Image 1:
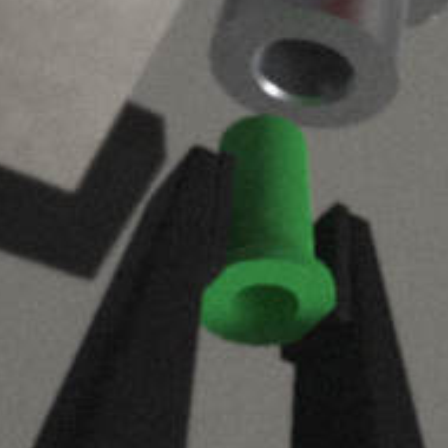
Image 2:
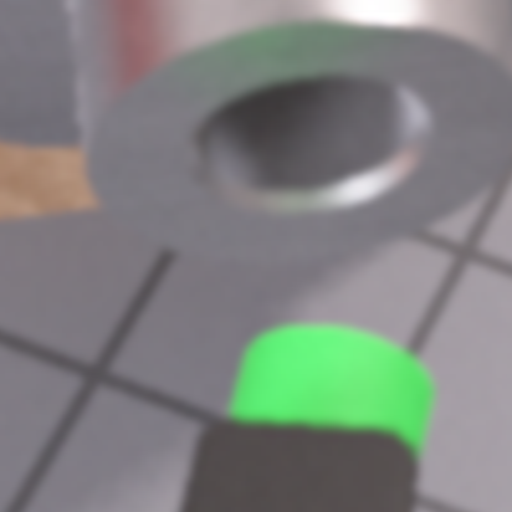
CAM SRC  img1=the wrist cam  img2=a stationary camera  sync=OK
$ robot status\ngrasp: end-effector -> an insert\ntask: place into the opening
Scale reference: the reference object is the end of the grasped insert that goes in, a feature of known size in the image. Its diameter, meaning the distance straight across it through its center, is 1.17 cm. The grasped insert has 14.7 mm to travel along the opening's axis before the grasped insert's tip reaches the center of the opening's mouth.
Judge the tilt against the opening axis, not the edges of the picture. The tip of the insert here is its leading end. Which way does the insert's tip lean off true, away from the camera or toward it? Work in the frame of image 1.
Away

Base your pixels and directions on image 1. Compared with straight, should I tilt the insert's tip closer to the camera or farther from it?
Closer to the camera.

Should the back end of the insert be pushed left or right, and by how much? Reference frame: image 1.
Left, 8°

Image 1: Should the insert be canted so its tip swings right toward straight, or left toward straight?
Right

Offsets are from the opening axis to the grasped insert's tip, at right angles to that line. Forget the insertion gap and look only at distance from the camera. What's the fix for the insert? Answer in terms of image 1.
Move it away from the camera.

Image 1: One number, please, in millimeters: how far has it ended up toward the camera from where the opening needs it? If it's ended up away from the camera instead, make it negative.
+1.4 mm
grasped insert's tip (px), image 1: (263, 148)
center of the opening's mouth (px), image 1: (303, 73)
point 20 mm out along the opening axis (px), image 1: (281, 192)
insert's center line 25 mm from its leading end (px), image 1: (264, 297)
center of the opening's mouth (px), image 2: (309, 144)
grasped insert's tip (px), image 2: (339, 378)
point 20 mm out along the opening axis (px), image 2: (345, 425)
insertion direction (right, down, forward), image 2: [-0.21, -0.77, 0.60]
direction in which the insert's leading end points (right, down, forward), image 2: [0.11, -0.75, 0.65]
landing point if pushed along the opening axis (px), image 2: (313, 176)
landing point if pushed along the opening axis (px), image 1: (280, 62)

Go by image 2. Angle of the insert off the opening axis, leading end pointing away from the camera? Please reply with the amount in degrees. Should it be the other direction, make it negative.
2
